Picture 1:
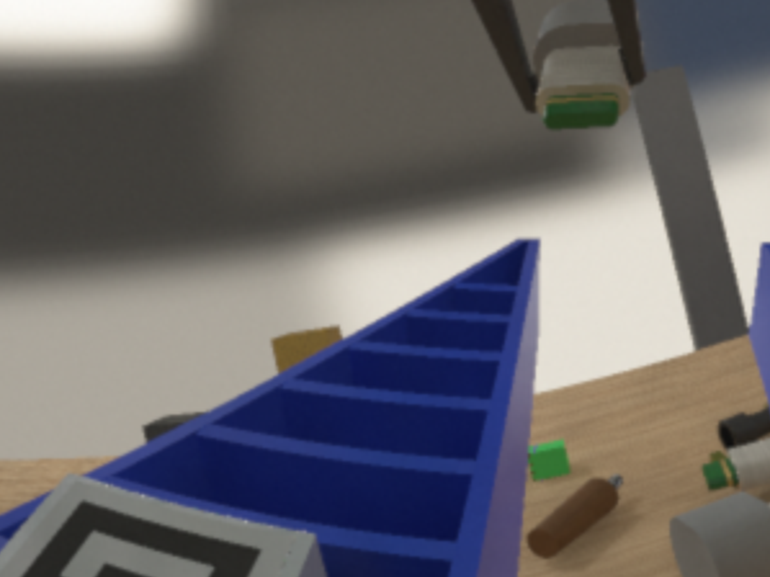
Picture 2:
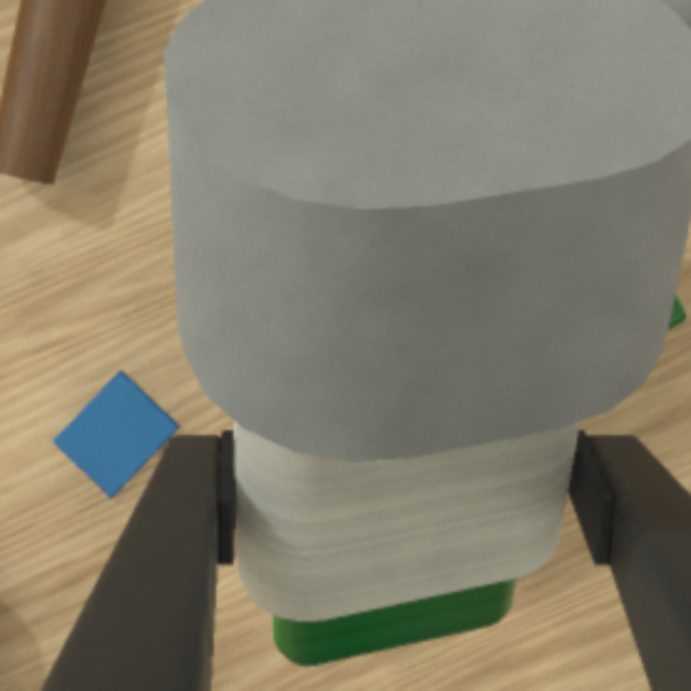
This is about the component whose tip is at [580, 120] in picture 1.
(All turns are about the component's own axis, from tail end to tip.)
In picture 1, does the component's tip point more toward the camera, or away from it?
toward

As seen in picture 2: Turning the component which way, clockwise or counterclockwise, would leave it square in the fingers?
clockwise
